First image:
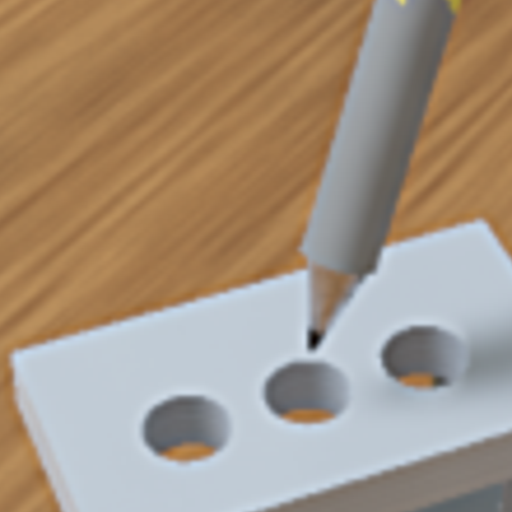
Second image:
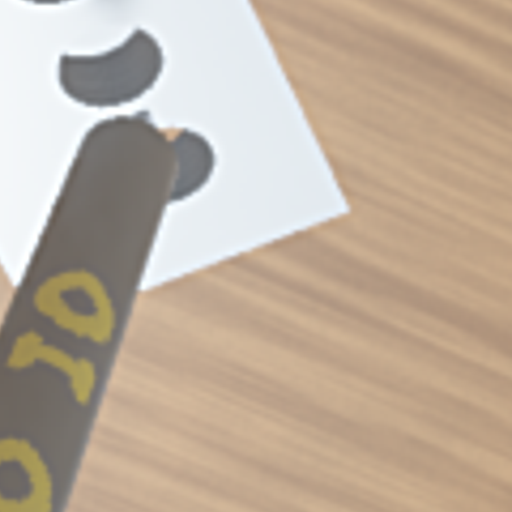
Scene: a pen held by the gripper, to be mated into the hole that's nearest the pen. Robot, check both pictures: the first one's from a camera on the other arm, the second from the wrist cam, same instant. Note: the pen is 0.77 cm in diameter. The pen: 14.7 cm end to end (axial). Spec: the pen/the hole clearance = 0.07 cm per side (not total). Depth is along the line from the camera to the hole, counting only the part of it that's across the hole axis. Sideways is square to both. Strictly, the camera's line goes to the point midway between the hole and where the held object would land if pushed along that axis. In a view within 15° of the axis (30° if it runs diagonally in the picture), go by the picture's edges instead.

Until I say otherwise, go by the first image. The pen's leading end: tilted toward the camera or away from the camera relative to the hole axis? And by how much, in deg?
24° toward
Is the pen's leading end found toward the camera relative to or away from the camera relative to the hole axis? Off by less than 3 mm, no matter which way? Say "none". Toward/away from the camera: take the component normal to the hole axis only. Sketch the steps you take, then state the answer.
The first image: leading end at (311, 350), hole at (307, 391)
The second image: leading end at (145, 113), hole at (110, 66)
Let g be the gap along the axis, d the offset away from the first image's camera, and s the offset to the right in the first image
s ≈ 0.4 mm
In the first image it looks 4.0 mm out along the axis: 0.7 g + 0.72 d = 4.0
In the second image it looks 1.2 mm across the axis (right is positive): -0.95 d + 0.3 s = 1.2
Solving: g = 6.9 mm, d = -1.1 mm
Answer: none
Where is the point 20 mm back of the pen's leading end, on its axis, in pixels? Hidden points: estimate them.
(369, 161)
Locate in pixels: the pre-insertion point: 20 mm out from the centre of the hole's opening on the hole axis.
(305, 242)
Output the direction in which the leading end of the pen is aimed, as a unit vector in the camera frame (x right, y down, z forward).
[-0.28, 0.93, 0.22]
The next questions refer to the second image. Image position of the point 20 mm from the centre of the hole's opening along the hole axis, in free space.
(176, 228)
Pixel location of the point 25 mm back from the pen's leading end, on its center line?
(95, 245)
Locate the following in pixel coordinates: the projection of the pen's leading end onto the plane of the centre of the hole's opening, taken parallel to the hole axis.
(123, 61)
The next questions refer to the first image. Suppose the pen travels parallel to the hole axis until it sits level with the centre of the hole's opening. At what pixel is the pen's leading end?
(311, 399)
